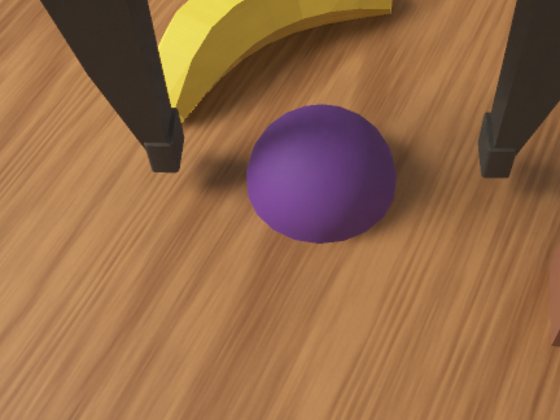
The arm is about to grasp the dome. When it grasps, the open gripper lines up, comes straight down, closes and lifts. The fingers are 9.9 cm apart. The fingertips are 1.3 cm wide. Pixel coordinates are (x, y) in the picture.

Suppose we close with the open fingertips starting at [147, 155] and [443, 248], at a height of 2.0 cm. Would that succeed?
No.
